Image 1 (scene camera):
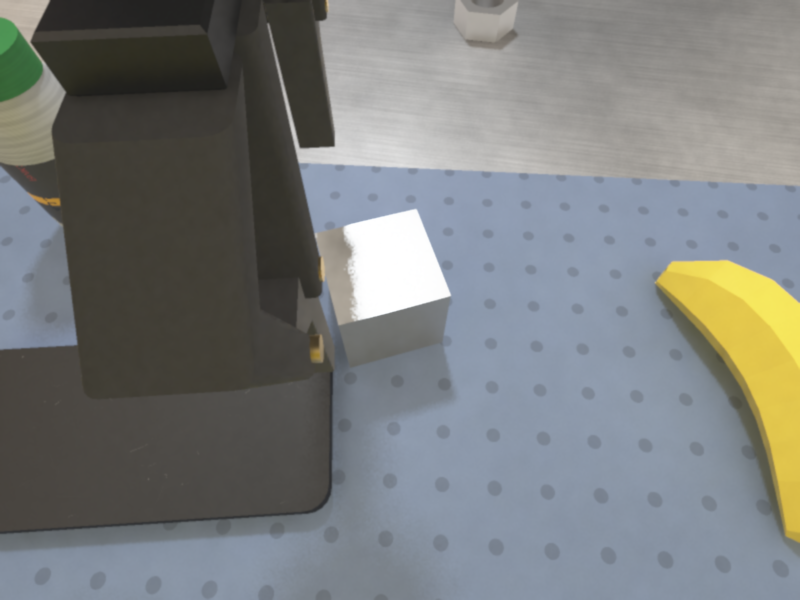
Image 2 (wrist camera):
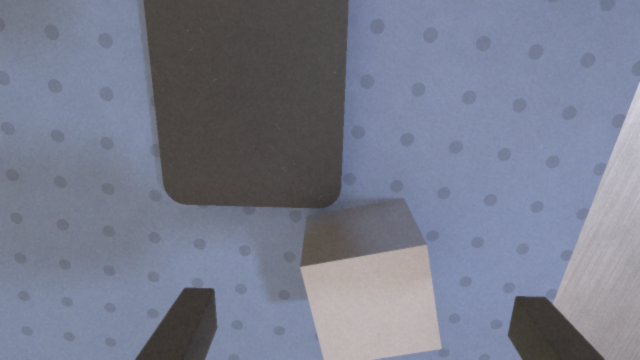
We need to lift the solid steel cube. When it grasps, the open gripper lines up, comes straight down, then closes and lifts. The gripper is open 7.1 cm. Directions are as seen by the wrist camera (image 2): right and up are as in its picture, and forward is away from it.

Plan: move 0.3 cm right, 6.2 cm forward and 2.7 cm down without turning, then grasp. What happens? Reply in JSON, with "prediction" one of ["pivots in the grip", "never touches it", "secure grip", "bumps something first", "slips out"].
{"prediction": "slips out"}

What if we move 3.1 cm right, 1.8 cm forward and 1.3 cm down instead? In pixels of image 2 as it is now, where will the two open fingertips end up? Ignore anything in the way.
[341, 335] and [591, 342]
